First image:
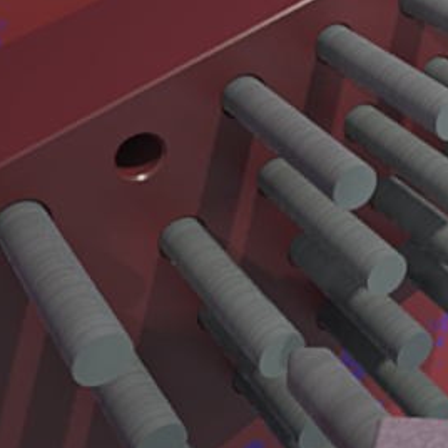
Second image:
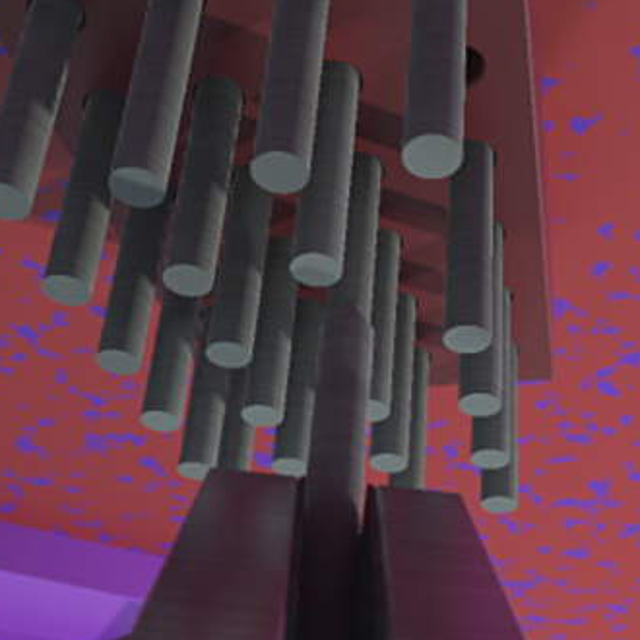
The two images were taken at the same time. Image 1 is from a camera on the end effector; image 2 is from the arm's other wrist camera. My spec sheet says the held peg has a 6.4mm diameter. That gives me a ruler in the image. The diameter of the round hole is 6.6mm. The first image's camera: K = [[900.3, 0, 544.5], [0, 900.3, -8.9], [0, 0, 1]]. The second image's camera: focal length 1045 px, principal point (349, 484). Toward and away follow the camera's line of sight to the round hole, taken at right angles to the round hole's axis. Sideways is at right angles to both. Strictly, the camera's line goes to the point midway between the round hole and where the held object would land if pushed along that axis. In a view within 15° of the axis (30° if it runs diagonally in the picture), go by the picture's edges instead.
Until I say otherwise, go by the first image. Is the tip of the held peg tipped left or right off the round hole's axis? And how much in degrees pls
0°

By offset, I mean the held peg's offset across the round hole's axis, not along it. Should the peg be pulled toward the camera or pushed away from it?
pulled

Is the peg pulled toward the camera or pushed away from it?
pushed
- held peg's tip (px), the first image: (295, 354)
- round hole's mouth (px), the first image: (140, 156)
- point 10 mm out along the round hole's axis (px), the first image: (167, 186)
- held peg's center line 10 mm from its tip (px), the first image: (337, 402)
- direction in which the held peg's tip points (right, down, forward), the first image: [-0.68, -0.29, 0.68]
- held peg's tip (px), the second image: (349, 305)
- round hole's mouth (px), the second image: (457, 67)
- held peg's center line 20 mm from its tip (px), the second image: (337, 450)
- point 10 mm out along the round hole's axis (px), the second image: (455, 122)
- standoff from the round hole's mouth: 37.7 mm
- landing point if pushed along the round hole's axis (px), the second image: (368, 81)
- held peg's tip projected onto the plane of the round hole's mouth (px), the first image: (174, 215)
